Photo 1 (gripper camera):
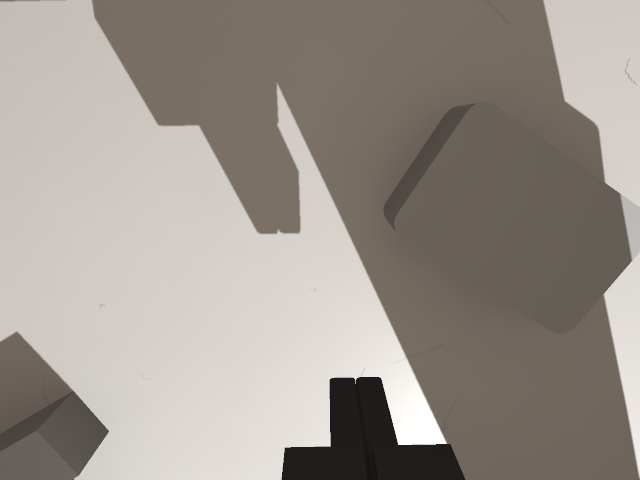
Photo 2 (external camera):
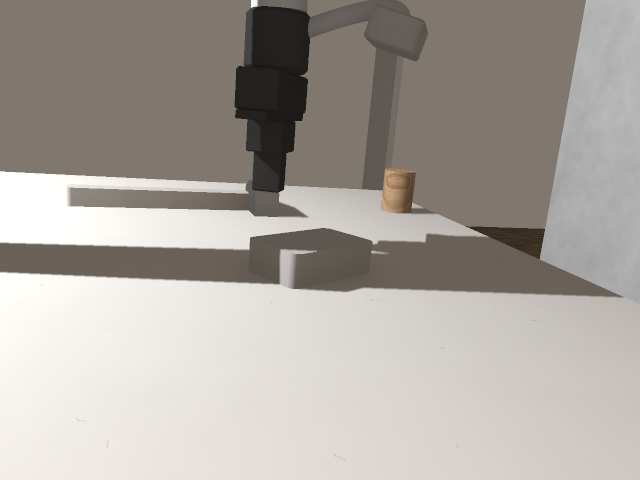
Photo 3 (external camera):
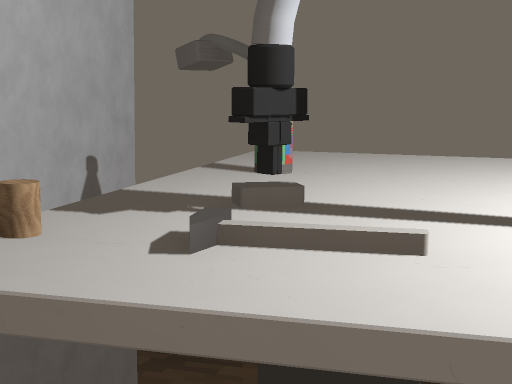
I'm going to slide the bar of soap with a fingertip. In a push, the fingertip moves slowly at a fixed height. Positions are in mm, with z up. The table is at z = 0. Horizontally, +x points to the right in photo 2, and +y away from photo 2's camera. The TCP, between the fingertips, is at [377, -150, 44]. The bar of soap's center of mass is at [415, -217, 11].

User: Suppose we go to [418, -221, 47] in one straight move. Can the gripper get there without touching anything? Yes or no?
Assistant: Yes
